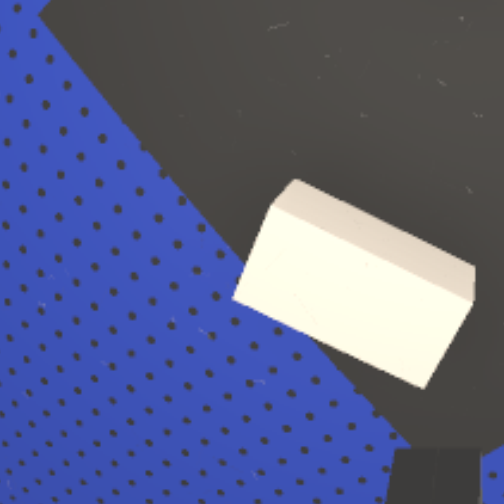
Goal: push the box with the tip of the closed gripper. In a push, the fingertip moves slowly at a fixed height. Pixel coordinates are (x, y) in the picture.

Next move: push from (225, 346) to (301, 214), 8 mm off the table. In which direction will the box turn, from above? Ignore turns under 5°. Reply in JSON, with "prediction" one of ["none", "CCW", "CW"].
{"prediction": "CW"}

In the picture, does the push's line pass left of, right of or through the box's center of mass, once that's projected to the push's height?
Left of it

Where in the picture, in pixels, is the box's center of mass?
(357, 281)

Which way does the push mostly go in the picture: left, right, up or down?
up
